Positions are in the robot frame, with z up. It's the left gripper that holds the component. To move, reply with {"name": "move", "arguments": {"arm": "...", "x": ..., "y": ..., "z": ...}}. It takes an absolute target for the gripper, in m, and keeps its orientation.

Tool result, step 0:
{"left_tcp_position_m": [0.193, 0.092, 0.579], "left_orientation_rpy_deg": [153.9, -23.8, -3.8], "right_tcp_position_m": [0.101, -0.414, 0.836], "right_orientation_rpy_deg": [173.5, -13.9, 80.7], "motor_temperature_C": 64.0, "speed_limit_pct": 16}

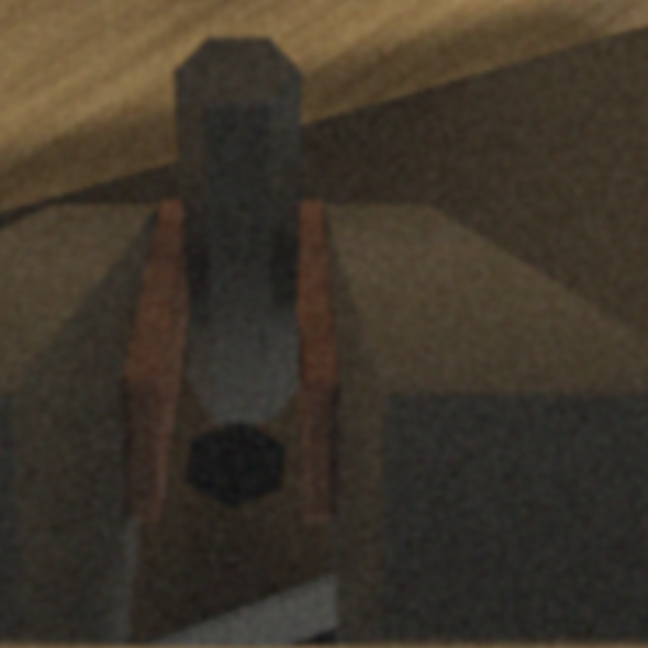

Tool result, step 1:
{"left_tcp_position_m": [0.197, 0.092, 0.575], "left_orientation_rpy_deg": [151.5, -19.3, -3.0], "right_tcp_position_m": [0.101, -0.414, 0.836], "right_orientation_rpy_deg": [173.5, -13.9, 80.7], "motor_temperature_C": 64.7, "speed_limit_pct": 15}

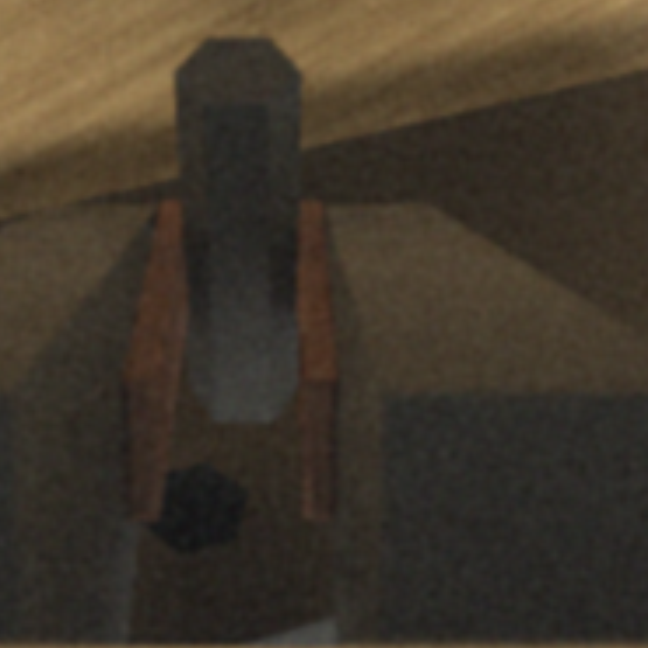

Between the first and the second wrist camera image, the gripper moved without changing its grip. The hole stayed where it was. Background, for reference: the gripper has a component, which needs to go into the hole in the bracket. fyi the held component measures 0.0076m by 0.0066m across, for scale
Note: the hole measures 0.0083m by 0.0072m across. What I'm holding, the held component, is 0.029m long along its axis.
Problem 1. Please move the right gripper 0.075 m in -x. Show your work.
Now at [0.101, -0.414, 0.836]
Move by [-0.075, 0.000, 0.000]
x: 0.101 - 0.075 = 0.026
y: -0.414 + 0.000 = -0.414
z: 0.836 + 0.000 = 0.836
So: {"name": "move", "arguments": {"arm": "right", "x": 0.026, "y": -0.414, "z": 0.836}}
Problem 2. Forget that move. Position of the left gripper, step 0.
[0.193, 0.092, 0.579]
